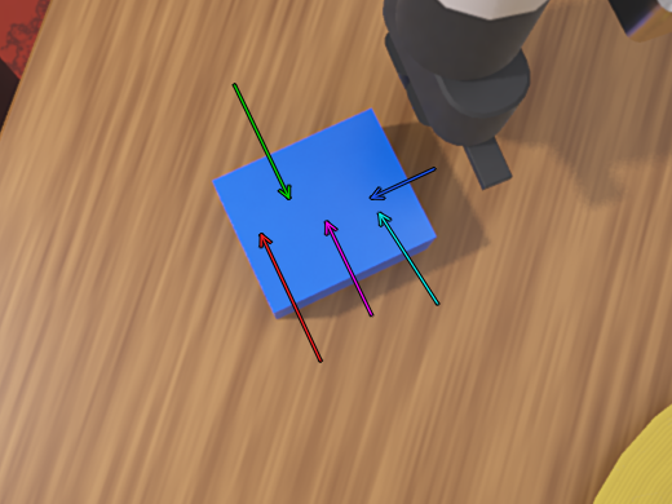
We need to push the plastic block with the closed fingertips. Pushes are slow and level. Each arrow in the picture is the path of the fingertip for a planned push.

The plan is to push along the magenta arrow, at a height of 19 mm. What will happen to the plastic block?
It slides along with almost no turn.
